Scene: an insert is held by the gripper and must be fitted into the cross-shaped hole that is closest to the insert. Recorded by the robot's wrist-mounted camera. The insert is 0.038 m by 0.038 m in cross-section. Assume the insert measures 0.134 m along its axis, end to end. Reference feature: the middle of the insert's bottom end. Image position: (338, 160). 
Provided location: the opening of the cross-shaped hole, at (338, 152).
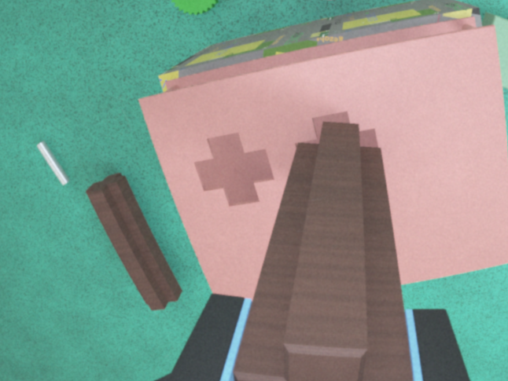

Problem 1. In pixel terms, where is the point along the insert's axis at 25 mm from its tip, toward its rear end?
(336, 184)
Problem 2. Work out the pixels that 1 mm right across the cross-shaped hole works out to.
2.1
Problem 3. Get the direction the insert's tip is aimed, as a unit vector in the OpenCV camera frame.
[0.05, -0.34, 0.94]
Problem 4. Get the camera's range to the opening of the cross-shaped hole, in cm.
21.8 cm
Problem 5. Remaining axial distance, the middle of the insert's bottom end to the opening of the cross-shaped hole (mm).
6.7 mm
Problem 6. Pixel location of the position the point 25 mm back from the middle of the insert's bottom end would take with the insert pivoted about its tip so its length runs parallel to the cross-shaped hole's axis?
(336, 184)
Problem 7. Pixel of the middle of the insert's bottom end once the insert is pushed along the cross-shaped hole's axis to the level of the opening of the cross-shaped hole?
(338, 154)
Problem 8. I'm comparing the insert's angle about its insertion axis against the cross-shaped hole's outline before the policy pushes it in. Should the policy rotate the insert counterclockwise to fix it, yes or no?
Yes.
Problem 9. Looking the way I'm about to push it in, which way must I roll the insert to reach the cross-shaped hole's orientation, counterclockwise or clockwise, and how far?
Counterclockwise, 15°.
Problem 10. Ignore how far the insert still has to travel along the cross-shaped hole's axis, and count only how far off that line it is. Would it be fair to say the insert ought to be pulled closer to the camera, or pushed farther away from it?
pulled
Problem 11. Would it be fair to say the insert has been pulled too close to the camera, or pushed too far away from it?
pushed
